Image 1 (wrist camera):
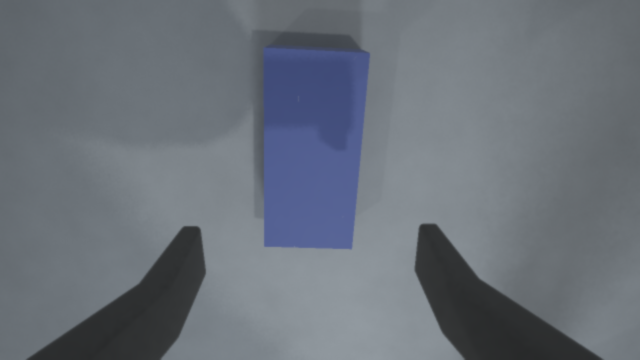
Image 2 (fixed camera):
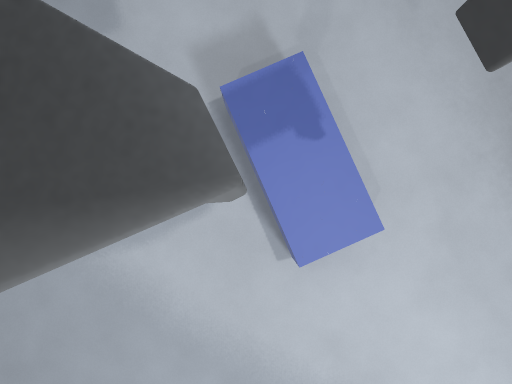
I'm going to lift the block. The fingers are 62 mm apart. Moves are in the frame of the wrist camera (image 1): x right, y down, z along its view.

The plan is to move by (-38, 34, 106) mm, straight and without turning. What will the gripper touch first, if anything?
Nothing

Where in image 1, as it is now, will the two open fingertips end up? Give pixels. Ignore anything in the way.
(192, 278) and (303, 276)

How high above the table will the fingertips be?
27 mm
